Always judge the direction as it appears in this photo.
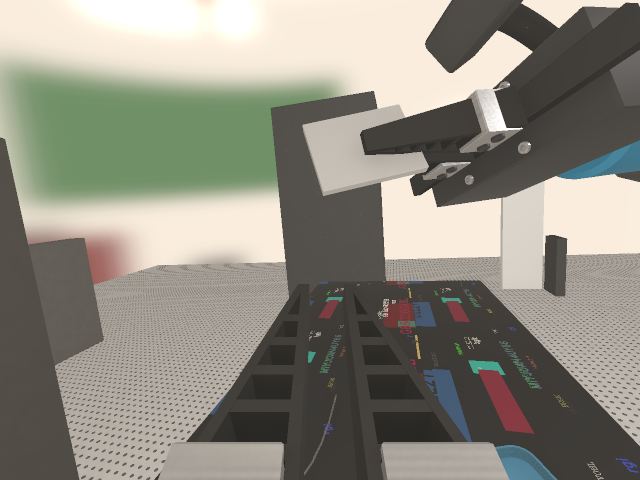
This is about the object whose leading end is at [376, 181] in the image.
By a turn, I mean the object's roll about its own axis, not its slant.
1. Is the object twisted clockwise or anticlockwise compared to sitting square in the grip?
anticlockwise
